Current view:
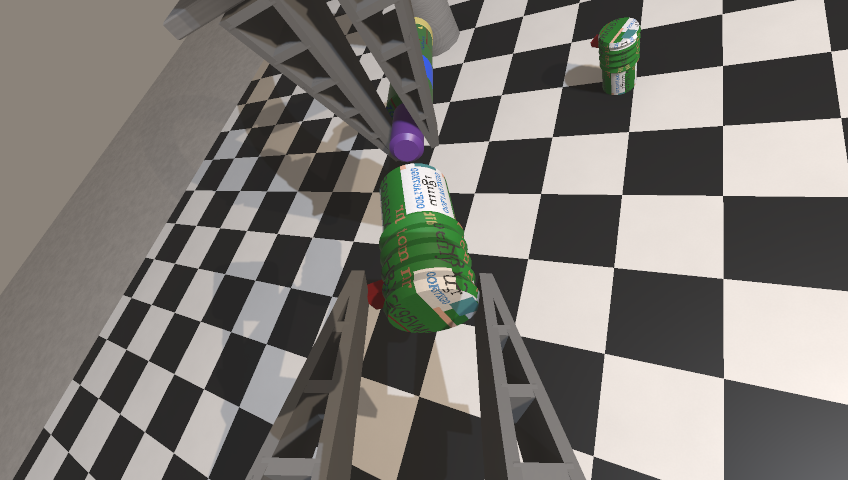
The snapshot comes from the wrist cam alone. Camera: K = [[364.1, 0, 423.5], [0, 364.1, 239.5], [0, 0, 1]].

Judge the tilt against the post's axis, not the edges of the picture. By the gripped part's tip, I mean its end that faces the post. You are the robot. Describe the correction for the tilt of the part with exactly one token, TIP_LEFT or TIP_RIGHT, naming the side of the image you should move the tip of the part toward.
TIP_RIGHT
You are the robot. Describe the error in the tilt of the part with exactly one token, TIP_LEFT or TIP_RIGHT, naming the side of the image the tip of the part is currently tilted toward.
TIP_LEFT
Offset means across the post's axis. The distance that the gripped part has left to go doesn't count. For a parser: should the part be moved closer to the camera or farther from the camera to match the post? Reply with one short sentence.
It should be moved farther from the camera.
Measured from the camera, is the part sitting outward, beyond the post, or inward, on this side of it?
Inward
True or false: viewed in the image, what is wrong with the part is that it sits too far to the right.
True
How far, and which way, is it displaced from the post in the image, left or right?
3.7 mm right
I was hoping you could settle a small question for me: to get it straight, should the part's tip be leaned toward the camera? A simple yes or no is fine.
No
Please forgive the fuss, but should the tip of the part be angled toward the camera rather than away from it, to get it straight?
No
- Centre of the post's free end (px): (406, 150)
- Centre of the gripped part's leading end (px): (413, 189)
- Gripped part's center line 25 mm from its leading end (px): (422, 242)
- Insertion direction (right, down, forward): [0.01, -0.75, 0.66]
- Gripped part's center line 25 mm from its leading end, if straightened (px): (410, 240)
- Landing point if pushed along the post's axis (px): (415, 147)
